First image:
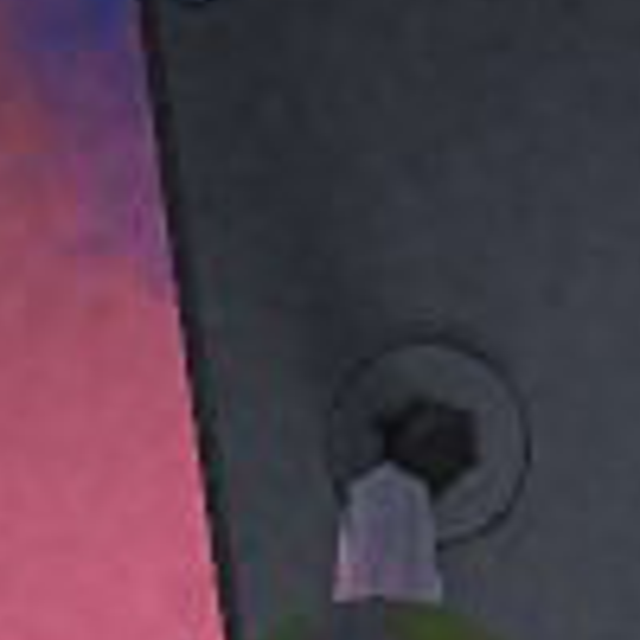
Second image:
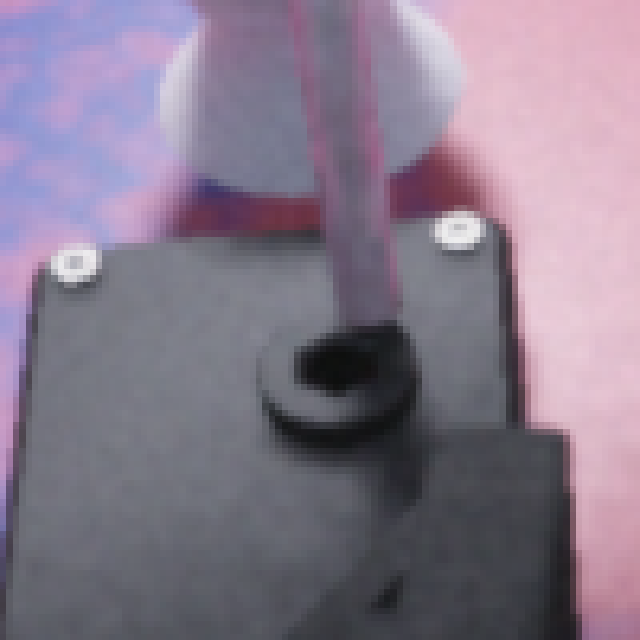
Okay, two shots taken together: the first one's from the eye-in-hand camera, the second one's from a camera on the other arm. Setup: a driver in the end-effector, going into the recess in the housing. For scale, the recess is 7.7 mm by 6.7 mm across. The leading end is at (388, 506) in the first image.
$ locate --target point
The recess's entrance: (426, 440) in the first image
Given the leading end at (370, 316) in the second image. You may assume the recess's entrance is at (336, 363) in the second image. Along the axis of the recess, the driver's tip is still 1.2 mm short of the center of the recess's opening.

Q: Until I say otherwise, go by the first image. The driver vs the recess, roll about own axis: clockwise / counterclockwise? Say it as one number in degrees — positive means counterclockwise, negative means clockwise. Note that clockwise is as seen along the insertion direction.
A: -9
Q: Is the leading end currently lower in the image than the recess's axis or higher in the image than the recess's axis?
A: Lower
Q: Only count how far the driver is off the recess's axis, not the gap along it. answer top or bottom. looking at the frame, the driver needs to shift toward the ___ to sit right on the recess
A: top
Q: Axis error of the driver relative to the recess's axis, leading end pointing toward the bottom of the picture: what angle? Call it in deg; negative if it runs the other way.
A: -20
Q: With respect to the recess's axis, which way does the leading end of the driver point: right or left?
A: Left
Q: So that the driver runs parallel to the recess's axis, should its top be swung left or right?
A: Left
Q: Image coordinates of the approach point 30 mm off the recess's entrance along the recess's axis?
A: (402, 345)
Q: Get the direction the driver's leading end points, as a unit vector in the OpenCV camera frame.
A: [-0.05, -0.20, 0.98]
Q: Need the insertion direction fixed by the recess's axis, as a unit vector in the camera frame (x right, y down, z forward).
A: [0.01, 0.16, 0.99]
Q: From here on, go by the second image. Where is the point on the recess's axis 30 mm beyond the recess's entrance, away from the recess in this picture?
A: (290, 143)
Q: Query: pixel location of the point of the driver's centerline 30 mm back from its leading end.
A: (329, 34)
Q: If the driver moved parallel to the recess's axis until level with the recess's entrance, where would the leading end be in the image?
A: (372, 324)
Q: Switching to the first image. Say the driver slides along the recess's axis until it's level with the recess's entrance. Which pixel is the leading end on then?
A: (389, 509)
